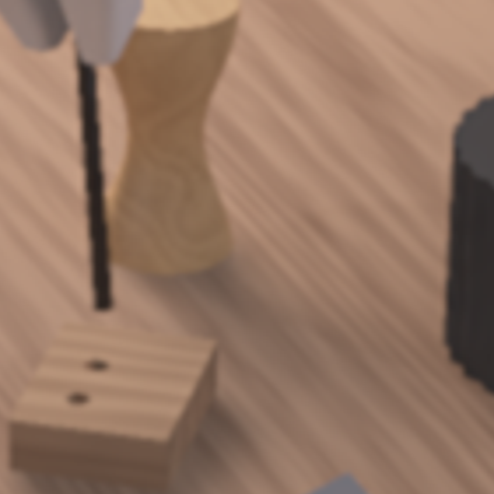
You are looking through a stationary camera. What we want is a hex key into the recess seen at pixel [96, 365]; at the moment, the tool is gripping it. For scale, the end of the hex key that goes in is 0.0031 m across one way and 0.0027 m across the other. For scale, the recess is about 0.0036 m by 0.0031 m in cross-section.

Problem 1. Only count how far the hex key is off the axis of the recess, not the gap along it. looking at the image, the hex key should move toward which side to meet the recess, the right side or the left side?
the left side
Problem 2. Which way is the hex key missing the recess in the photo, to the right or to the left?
It's missing it to the right.
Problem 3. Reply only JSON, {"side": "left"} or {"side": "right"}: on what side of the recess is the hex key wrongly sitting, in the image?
{"side": "right"}
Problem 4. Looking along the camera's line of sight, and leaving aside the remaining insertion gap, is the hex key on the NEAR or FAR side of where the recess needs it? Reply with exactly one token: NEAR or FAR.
NEAR
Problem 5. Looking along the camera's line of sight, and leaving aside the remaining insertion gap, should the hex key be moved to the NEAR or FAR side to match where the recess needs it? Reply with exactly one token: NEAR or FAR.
FAR
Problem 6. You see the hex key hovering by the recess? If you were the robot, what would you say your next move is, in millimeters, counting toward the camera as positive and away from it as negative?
-3.5 mm
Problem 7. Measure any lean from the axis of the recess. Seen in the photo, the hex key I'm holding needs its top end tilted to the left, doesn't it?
No
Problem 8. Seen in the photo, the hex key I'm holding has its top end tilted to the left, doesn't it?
Yes
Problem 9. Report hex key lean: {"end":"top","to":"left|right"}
{"end":"top","to":"left"}
